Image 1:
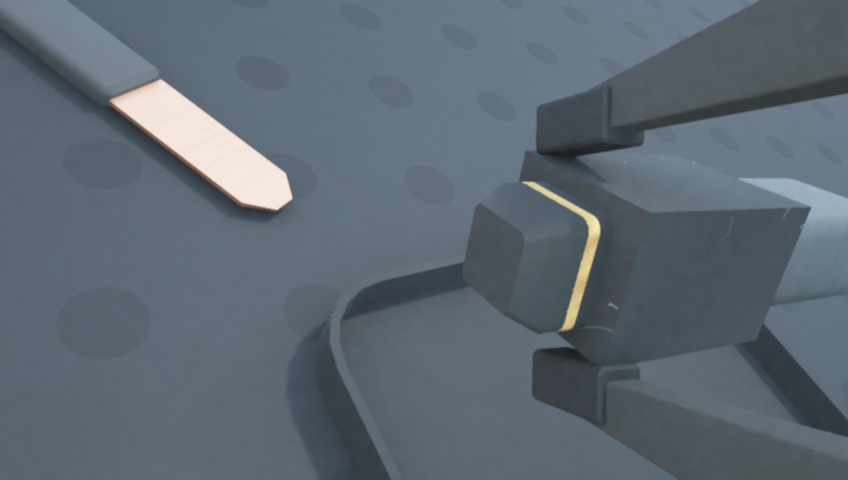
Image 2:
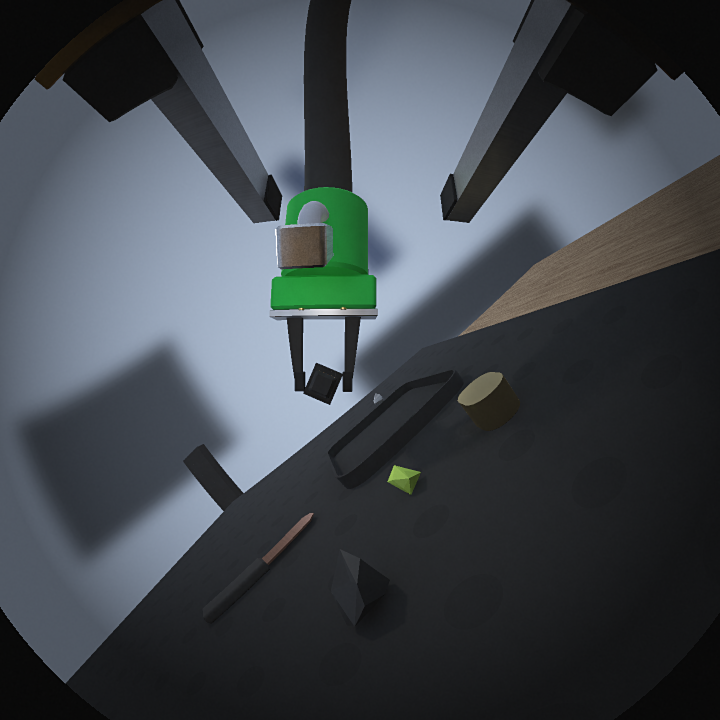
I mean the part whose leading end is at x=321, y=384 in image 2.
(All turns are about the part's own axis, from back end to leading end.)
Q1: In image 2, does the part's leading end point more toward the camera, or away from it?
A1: toward
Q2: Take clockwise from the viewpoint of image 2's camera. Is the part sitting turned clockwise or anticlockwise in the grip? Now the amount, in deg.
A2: 23° clockwise
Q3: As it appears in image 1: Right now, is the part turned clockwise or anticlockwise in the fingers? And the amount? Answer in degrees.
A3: 23° clockwise
